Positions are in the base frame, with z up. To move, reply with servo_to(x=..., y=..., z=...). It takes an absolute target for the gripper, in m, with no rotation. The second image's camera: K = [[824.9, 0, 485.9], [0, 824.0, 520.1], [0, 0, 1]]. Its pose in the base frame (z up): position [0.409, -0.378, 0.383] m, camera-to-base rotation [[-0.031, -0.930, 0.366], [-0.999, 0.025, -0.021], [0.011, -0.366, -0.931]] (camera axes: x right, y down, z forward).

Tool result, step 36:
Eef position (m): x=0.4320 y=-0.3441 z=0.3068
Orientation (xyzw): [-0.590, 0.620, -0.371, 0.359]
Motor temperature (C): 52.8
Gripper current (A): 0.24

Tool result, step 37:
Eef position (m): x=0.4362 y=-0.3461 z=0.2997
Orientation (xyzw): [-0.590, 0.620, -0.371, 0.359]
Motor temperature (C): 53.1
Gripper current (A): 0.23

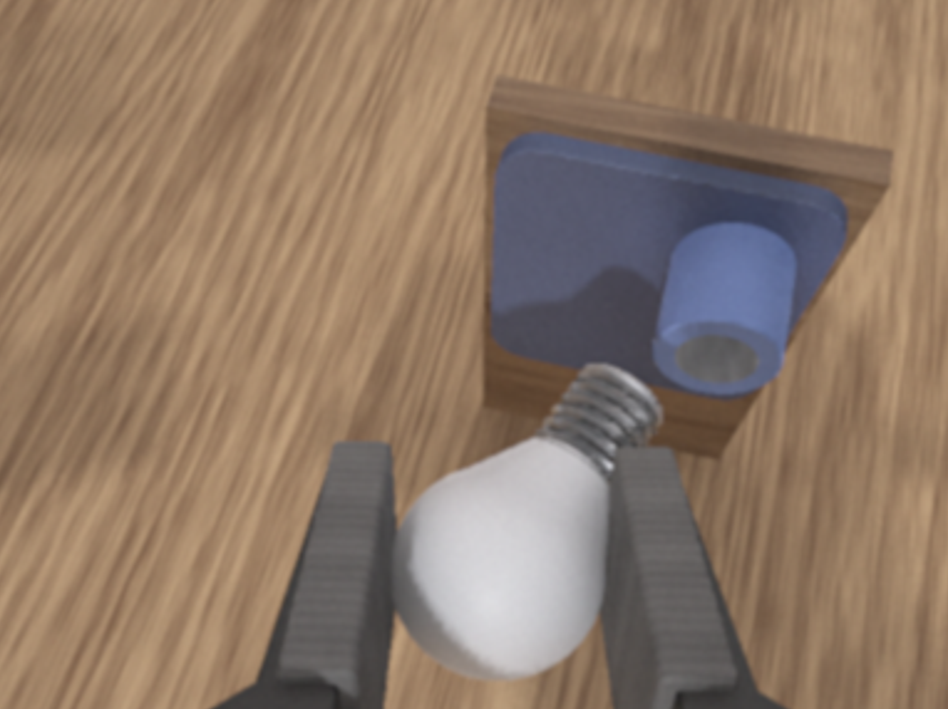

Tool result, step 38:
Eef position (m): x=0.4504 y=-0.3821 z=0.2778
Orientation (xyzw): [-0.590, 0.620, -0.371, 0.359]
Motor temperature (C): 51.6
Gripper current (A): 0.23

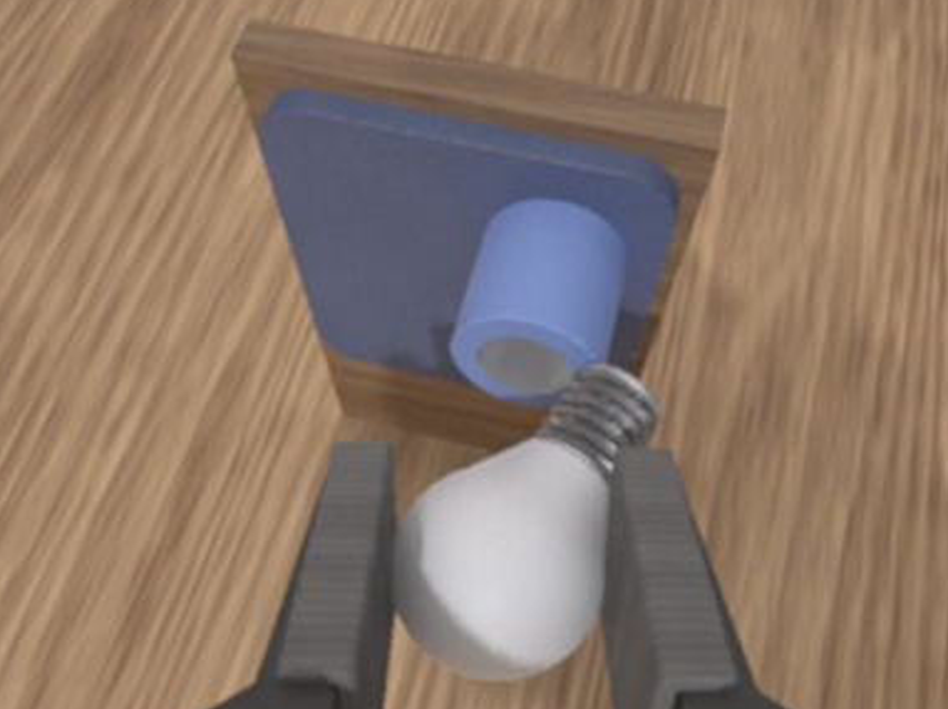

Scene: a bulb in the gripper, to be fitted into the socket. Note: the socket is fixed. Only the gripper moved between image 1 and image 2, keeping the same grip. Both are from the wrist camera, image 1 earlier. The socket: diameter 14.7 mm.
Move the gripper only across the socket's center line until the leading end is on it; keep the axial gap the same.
servo_to(x=0.4544, y=-0.3680, z=0.2754)
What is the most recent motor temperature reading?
51.6 C
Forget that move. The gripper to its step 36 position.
servo_to(x=0.4320, y=-0.3441, z=0.3068)
